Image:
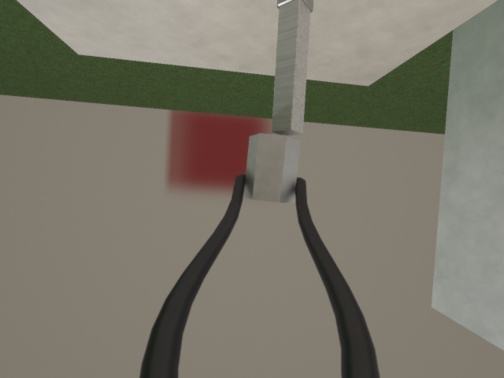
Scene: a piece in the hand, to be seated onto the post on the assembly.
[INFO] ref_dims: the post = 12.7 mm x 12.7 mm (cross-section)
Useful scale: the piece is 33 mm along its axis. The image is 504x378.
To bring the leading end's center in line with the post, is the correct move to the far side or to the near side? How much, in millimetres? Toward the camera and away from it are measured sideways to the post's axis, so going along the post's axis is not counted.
Can't tell exactly from this view: somewhere between 5.0 mm to the near side and 7.0 mm to the far side. A closer look or another angle would help.

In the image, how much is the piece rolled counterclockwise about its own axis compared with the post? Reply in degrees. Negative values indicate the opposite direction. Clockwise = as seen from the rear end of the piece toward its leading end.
-29

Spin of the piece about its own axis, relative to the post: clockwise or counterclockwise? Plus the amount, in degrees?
29 deg clockwise

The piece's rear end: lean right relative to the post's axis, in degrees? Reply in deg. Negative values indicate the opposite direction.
-2

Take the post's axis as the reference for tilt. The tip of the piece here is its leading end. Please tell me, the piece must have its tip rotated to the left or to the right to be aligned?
To the left.
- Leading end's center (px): x=274, y=138
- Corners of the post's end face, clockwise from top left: x=270, y=131, x=291, y=129, x=303, y=134, x=283, y=136
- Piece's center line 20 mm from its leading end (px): x=271, y=175
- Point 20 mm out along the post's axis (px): x=285, y=170
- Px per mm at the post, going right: 1.9
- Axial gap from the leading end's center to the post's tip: 3.0 mm
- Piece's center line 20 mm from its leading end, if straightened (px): x=272, y=175
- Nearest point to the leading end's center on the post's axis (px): x=286, y=138
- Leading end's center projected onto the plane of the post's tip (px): x=275, y=132
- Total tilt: 3 deg
